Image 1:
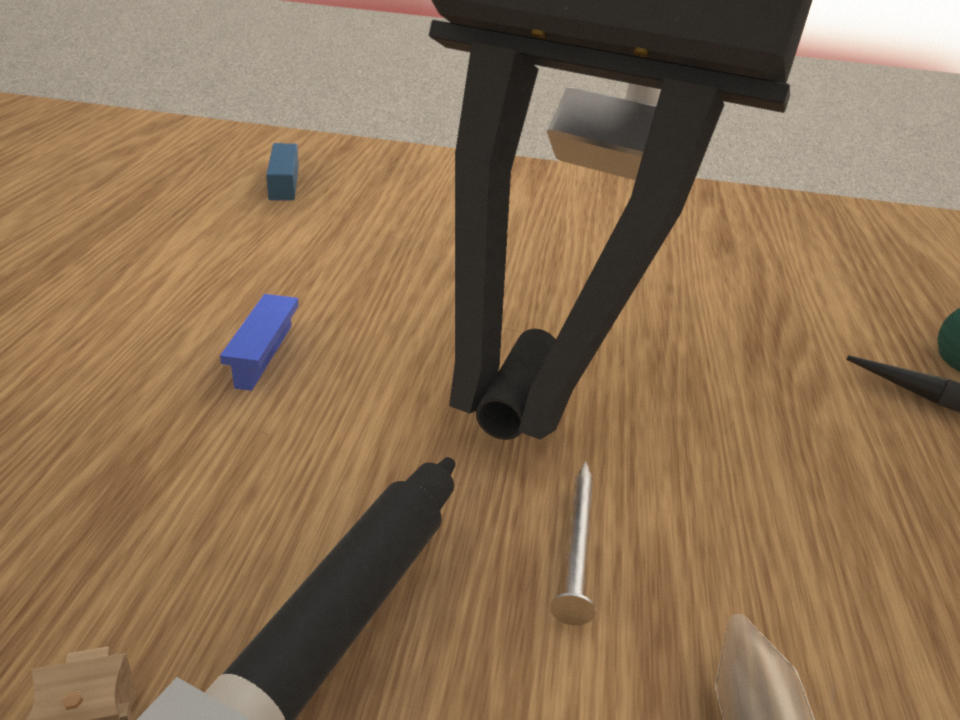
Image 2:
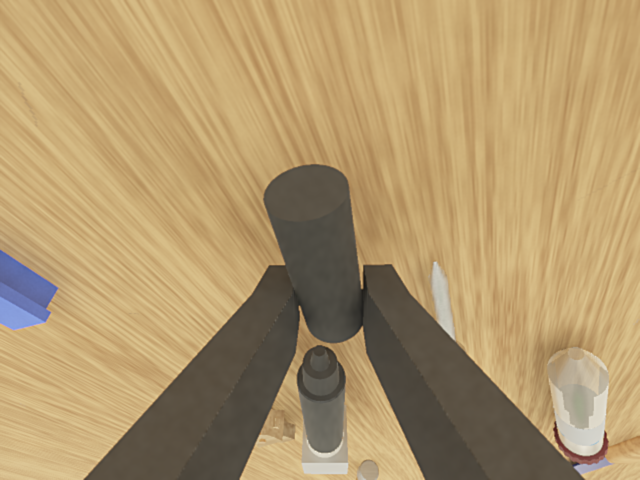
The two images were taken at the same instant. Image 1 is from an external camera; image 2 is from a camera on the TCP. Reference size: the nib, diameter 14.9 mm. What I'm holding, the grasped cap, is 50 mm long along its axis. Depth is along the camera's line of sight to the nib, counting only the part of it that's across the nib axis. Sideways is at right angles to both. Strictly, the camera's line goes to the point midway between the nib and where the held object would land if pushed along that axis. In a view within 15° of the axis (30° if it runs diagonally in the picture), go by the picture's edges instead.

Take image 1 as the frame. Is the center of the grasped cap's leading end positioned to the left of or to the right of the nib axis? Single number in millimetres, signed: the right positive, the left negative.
4.1
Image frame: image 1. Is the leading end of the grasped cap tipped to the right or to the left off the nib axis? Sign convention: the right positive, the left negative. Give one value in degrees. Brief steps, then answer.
Leading end at (499, 419)
50 mm back along its center line: (538, 348)
If it were straight, that would be at (552, 352)
The difference has a component of 14.0 px to the left
At about 2.49 px/mm, that's 14.0 / 2.49 = 5.6 mm
Its tail end leans asin(5.6 / 50) = 6° that way, so its leading end points to the right
So: 6
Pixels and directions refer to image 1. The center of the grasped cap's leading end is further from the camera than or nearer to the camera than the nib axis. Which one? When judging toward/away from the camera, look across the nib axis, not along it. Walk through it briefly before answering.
Image 1: leading end at (499, 419), nib at (449, 462)
Image 2: leading end at (335, 316), nib at (319, 350)
Let g be the gap along the axis, d the offset away from image 1's camera, and s the offset to the right in image 1
s ≈ 4.1 mm
In image 1 it looks 22.8 mm out along the axis: 0.74 g - 0.67 d + 0.01 s = 22.8
In image 2 it looks 9.6 mm out along the axis: 0.45 g + 0.84 d + 0.32 s = 9.6
Solving: g = 26.7 mm, d = -4.5 mm
So: Nearer
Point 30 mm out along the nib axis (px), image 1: (489, 414)
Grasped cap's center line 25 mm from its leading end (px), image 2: (323, 265)
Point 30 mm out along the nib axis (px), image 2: (316, 304)
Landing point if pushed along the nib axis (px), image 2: (334, 356)
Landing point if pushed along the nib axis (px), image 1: (465, 463)
